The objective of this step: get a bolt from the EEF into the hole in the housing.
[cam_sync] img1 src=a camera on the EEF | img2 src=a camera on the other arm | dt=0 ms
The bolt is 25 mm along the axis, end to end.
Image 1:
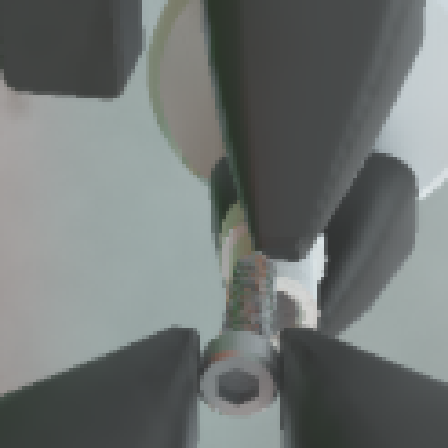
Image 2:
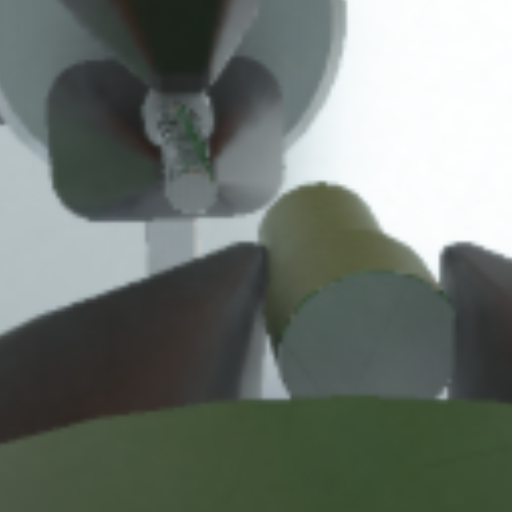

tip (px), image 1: x=255, y=271
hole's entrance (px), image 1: x=271, y=314
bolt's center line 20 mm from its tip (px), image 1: x=241, y=361
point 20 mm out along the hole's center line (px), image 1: x=271, y=401
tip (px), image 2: x=192, y=192
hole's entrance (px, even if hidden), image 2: x=318, y=237
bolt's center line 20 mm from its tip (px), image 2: x=179, y=122
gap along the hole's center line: 9.1 mm
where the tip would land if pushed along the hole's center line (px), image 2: x=199, y=227
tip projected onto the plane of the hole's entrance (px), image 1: x=256, y=237
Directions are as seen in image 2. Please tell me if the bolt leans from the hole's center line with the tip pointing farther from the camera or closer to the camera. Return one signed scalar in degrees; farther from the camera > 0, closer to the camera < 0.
2.8
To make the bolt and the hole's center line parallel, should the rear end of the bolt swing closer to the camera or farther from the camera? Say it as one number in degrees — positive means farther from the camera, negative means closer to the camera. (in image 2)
2.8
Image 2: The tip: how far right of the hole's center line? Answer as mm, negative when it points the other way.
-10.0
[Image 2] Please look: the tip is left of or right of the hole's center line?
left
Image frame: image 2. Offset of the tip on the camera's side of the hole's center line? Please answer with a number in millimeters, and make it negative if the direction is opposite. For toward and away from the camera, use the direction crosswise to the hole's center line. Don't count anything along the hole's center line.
4.5
